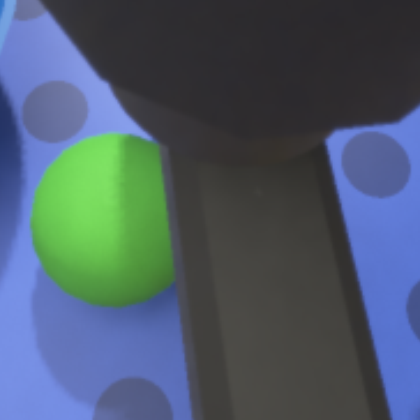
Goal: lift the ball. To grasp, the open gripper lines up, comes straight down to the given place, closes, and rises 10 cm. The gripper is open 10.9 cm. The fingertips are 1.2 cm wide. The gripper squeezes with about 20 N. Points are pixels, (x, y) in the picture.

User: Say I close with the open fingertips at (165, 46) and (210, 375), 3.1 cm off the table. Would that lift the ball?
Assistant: No.
